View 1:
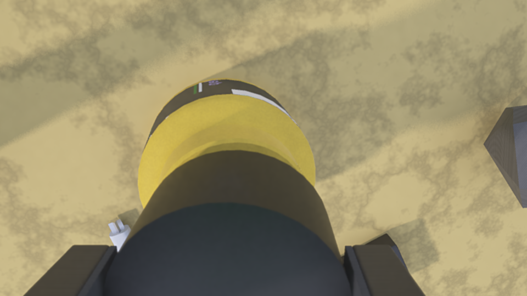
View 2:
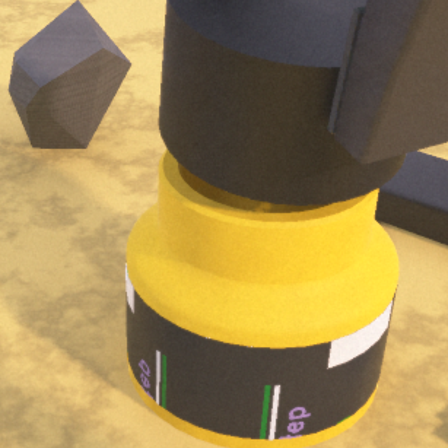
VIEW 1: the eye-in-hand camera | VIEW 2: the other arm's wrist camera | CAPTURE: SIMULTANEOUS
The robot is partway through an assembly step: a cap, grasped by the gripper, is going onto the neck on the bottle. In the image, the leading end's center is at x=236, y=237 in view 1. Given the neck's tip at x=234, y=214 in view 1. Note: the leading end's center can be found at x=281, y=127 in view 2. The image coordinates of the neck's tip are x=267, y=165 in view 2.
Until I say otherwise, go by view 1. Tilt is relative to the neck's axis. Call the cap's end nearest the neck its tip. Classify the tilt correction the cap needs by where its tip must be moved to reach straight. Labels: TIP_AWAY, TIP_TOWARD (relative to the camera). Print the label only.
TIP_TOWARD
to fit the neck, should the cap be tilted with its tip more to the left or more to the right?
left
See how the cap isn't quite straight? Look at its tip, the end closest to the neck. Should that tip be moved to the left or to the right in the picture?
Left
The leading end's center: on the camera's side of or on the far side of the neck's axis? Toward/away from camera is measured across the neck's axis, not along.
Far side
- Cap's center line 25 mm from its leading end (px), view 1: x=230, y=293
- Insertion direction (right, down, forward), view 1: [-0.15, -0.34, 0.93]
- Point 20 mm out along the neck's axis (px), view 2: x=274, y=83
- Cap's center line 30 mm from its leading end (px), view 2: x=302, y=3
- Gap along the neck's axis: 0.009 m
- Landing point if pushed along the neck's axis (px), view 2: x=277, y=163
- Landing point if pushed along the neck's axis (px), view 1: x=234, y=221
